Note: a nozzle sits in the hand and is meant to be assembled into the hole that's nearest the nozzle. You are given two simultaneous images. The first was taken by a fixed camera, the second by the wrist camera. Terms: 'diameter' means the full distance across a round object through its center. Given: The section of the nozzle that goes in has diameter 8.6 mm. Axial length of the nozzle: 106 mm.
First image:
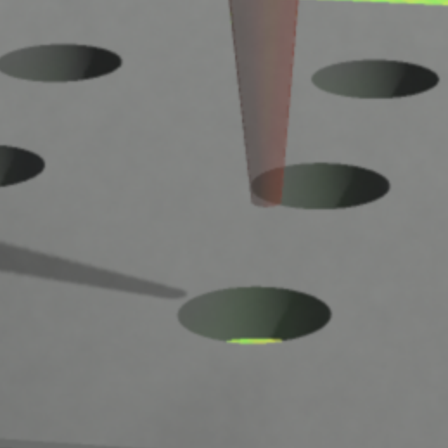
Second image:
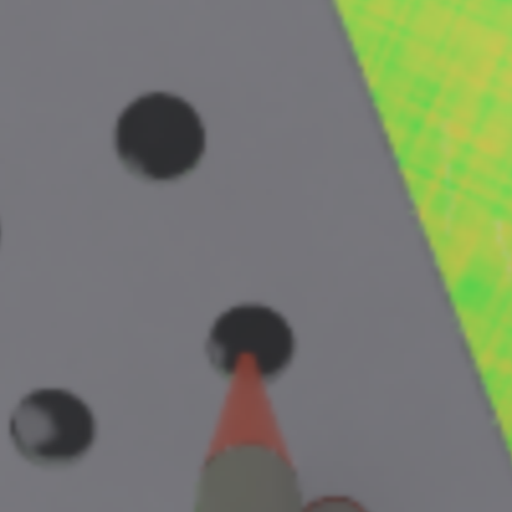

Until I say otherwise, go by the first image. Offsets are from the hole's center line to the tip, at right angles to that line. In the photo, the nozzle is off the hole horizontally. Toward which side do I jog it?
The left side

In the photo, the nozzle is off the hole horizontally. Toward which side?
The right side

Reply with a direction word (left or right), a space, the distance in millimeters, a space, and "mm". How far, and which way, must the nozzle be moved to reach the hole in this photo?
left 1 mm
